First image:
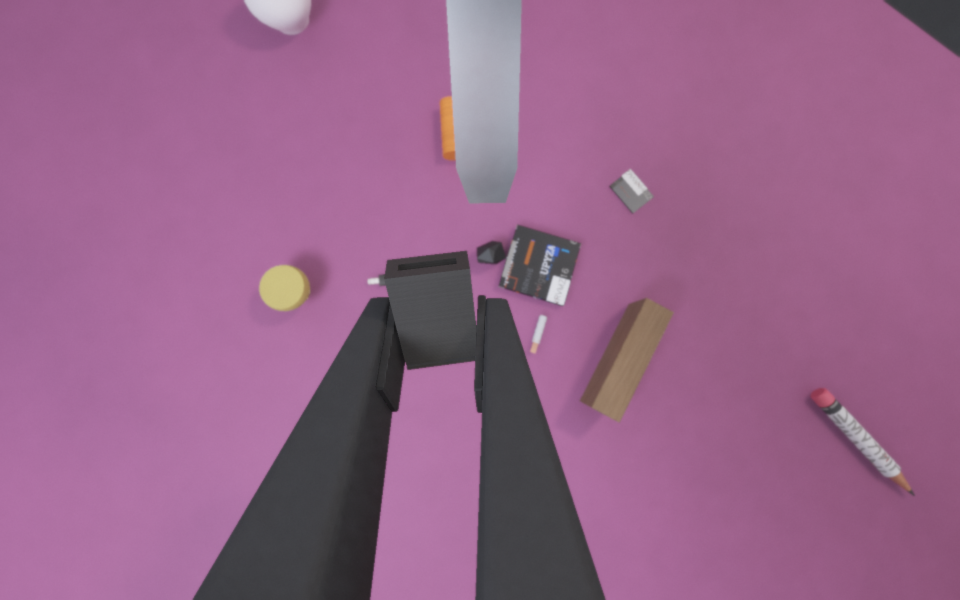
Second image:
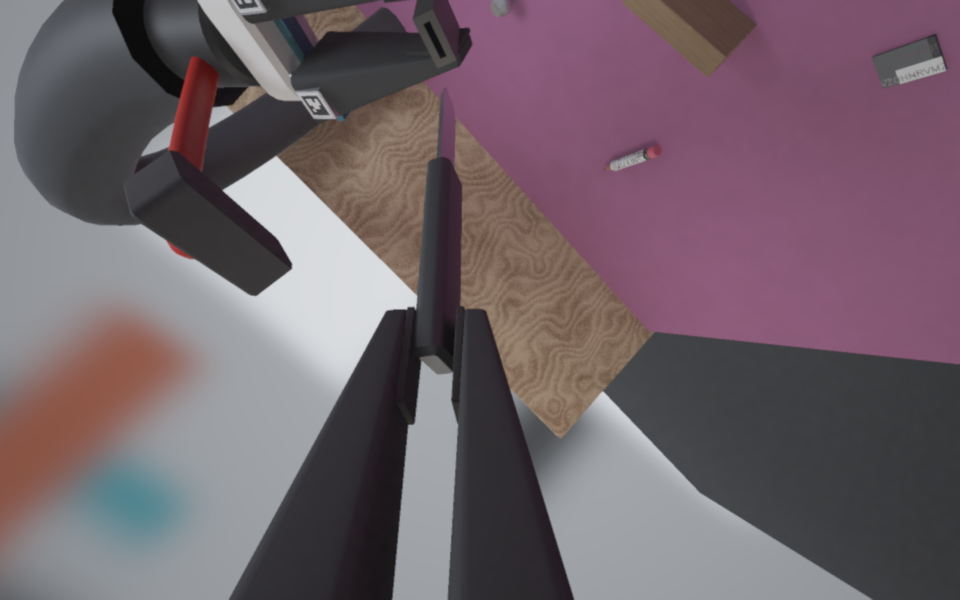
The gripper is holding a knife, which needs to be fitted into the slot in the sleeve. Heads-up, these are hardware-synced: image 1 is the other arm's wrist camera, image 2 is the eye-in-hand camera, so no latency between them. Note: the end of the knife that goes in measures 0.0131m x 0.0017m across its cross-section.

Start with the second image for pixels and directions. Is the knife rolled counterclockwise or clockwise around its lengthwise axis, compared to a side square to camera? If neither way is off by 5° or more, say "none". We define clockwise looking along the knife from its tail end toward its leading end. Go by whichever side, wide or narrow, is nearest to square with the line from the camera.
counterclockwise

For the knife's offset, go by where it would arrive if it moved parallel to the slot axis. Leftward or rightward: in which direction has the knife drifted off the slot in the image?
Rightward

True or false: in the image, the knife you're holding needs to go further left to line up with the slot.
True

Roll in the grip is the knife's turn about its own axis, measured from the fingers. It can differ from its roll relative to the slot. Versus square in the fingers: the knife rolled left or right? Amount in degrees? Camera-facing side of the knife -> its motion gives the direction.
15.2° left

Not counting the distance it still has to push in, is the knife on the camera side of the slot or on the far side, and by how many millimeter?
On the far side, 13.6 mm.

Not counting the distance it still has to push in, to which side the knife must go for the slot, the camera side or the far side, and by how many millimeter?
To the camera side, 13.6 mm.

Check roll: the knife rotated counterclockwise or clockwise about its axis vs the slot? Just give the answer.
clockwise

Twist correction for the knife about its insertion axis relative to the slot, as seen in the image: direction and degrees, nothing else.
counterclockwise 6.7°

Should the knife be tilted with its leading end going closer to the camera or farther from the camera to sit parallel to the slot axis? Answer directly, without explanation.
farther

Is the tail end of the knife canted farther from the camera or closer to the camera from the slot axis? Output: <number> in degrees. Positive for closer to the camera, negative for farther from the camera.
-2.4

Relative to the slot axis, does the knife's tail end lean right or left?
right

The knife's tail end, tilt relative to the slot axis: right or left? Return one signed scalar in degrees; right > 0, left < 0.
2.0

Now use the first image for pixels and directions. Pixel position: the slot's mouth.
(427, 264)

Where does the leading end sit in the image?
(487, 202)

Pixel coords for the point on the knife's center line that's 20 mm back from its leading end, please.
(485, 107)

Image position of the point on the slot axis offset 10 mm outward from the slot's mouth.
(420, 227)

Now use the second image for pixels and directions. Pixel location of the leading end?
(448, 96)

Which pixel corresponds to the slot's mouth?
(435, 40)

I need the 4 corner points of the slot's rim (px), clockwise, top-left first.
(423, 24), (429, 21), (446, 56), (440, 58)

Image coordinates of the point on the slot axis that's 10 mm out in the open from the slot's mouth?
(433, 52)

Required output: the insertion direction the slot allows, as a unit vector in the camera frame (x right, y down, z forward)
[0.00, -0.83, 0.56]

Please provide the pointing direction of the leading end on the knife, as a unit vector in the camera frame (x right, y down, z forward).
[-0.02, -0.86, 0.52]

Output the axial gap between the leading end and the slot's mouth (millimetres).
14.8

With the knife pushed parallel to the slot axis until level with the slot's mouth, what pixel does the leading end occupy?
(450, 77)

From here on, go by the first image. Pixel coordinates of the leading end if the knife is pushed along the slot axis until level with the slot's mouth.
(491, 258)
